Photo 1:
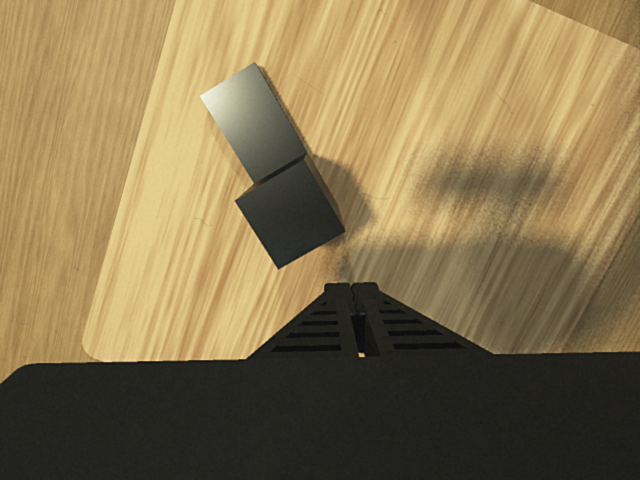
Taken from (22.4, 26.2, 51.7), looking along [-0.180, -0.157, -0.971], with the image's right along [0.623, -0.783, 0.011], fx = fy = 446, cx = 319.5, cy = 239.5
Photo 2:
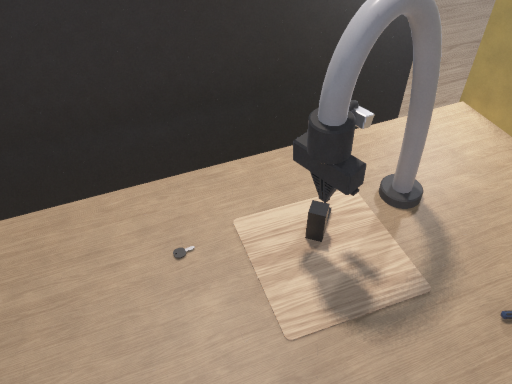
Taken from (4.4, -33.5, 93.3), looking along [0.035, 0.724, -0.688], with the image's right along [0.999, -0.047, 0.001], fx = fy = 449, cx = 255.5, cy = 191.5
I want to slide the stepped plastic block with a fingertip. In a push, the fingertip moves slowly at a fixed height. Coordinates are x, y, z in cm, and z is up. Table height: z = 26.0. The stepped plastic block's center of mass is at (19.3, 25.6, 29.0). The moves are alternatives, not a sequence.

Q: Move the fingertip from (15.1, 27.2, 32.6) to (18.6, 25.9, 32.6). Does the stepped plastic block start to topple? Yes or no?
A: Yes

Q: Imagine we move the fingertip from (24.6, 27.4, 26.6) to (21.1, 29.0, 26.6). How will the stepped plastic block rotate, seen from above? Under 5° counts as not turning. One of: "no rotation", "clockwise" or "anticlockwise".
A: anticlockwise
